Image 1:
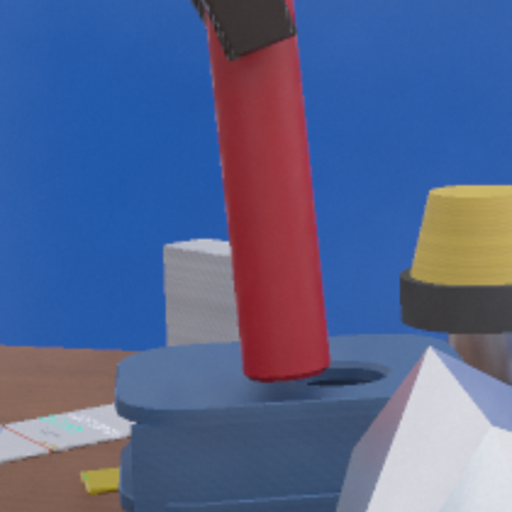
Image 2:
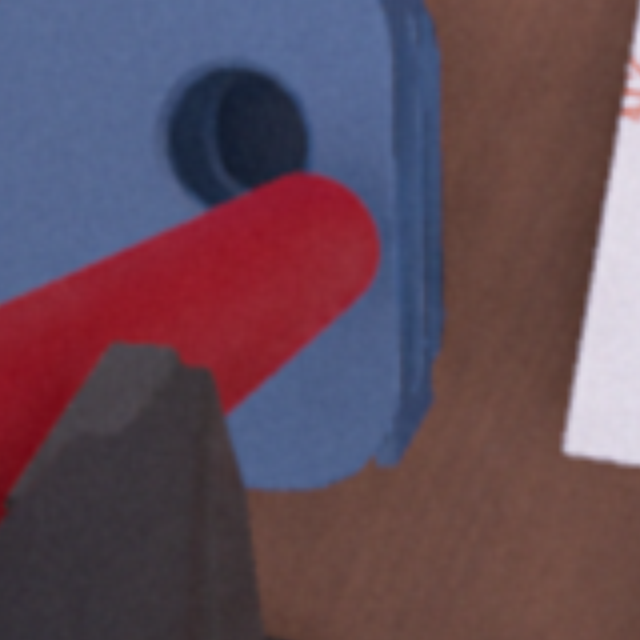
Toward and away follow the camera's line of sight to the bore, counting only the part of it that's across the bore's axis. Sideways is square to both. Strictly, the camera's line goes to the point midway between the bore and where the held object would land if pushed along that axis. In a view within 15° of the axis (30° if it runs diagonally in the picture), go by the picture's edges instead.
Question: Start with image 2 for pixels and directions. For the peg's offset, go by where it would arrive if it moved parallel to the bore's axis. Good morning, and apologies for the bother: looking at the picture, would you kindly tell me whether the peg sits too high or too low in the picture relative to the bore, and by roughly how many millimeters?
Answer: Too low, by 16 mm
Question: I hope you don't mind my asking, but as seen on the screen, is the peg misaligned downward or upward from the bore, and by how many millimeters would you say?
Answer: Downward, 16 mm
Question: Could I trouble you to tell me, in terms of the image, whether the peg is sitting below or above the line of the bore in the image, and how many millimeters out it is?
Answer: Below, 16 mm
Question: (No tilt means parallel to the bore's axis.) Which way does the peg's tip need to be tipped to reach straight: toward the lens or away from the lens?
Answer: Away from the lens, by 5°.
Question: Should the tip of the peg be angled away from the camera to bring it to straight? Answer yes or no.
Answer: yes
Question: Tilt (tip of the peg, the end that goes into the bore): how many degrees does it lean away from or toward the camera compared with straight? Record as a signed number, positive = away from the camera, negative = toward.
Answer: -5°
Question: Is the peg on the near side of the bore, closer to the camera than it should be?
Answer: Yes
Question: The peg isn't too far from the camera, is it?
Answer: No, it isn't.
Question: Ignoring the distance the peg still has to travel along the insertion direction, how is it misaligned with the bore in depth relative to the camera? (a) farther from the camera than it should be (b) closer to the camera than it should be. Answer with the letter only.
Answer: b
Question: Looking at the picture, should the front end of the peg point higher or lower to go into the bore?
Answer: lower
